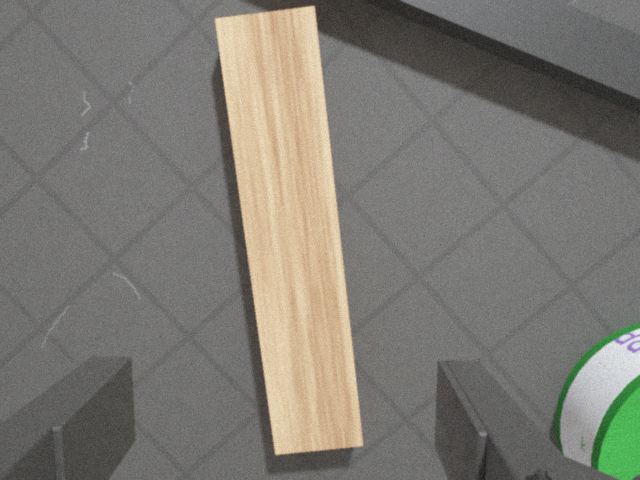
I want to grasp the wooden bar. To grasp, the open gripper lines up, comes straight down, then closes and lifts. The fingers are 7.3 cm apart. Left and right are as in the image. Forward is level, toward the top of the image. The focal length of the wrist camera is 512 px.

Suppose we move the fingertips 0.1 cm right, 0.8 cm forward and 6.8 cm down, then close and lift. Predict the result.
The fingers miss it, and close on air.
